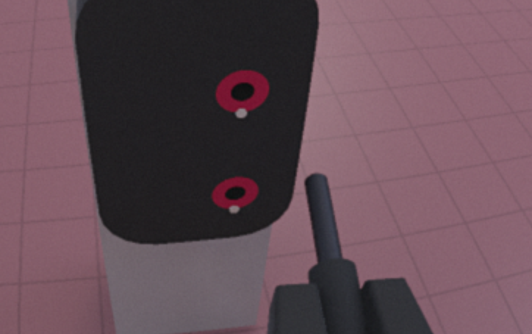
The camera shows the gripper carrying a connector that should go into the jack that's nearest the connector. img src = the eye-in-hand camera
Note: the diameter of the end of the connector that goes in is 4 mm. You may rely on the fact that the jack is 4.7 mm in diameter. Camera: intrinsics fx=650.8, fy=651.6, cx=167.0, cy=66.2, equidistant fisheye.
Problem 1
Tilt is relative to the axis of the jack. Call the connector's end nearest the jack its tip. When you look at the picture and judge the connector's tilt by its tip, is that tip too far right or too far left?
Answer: The tip is too far right.

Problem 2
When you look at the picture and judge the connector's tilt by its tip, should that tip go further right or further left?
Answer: The tip should go further left.

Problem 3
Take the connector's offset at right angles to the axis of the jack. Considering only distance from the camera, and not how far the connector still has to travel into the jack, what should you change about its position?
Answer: Move it closer to the camera

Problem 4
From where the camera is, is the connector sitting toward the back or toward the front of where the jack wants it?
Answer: back

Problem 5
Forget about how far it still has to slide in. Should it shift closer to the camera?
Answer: Yes

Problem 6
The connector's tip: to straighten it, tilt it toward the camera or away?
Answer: Away, by 3°.

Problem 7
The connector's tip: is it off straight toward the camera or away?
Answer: Toward, by 3°.

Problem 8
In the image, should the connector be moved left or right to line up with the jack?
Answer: Left

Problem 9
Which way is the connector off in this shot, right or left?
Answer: It's off to the right.

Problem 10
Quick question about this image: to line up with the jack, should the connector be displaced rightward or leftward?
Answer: It should be displaced leftward.
